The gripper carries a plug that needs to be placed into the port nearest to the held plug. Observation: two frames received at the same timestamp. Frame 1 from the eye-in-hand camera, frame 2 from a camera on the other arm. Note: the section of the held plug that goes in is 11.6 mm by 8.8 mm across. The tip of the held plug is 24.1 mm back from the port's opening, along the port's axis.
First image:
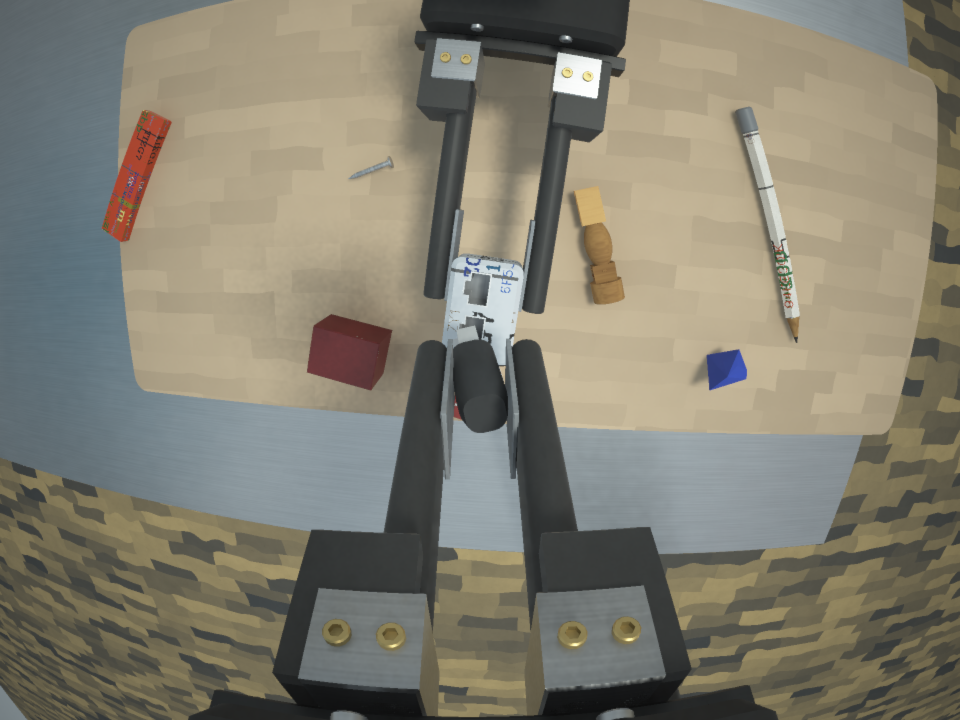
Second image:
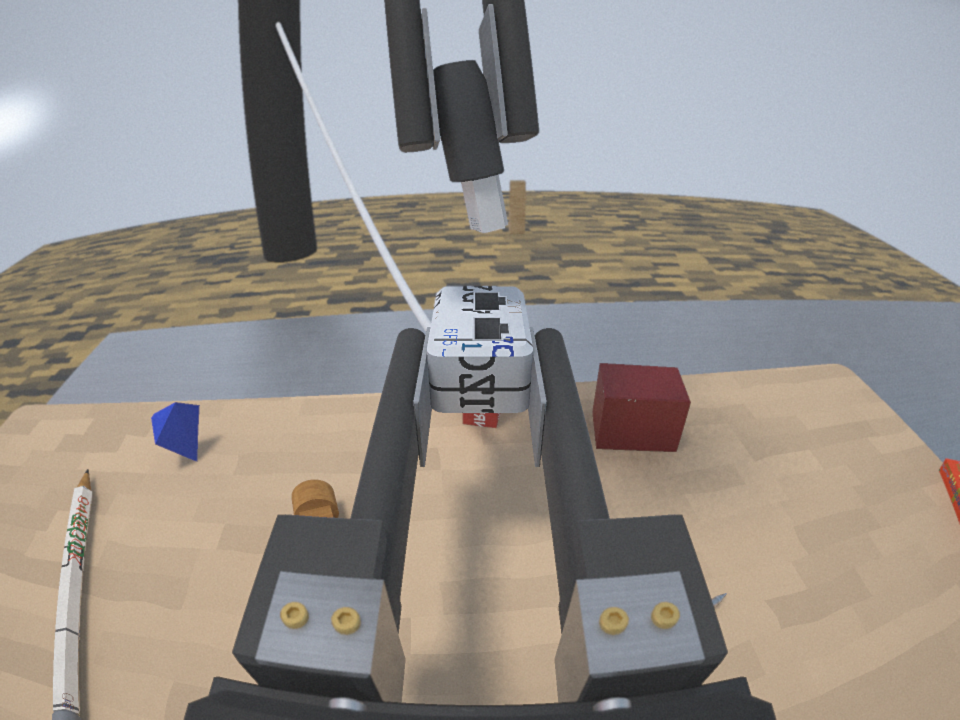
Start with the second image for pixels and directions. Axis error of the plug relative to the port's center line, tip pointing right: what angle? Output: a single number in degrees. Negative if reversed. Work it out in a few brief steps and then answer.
Tip at (487, 228)
30 mm back along its center line: (466, 125)
If it were straight, that would be at (488, 124)
The difference has a component of 21.8 px left
At about 3.71 px/mm, that's 21.8 / 3.71 = 5.9 mm
Its tail end leans asin(5.9 / 30) = 11° that way, so its tip points right
So: 11

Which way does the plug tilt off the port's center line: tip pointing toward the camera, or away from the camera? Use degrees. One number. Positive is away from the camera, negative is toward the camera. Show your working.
If it were straight, the plug would be seen about 72° from end-on
It's seen about 80° from end-on
Its tail end leans 80 - 72 = 8° away from the camera, so its tip points toward the camera
So: -8

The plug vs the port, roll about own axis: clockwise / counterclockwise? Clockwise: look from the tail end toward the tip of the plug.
counterclockwise

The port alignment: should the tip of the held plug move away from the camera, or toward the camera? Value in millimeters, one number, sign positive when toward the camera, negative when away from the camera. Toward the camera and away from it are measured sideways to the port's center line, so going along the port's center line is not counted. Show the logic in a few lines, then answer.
The second image: tip at (487, 228), port at (486, 300)
The first image: tip at (468, 342), port at (473, 332)
Let g be the gap along the axis, d the offset away from the second image's camera, and s the offset to the right in the second image
s ≈ 0.1 mm
In the second image it looks 20.7 mm out along the axis: 0.9 g + 0.44 d = 20.7
In the first image it looks 3.7 mm out along the axis: 0.24 g + 0.96 d + 0.15 s = 3.7
Solving: g = 24.1 mm, d = -2.2 mm
So: -2.2
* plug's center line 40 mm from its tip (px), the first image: (482, 399)
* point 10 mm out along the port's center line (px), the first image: (471, 338)
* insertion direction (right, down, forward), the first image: [0.06, -0.28, 0.96]
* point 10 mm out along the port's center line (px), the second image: (487, 271)
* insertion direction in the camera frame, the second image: [0.00, 0.84, 0.54]
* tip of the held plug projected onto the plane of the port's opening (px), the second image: (487, 304)
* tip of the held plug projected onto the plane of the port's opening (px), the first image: (473, 327)

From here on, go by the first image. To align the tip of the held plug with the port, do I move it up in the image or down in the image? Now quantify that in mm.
down, 2.3 mm

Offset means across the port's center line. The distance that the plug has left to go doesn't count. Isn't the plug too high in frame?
Yes
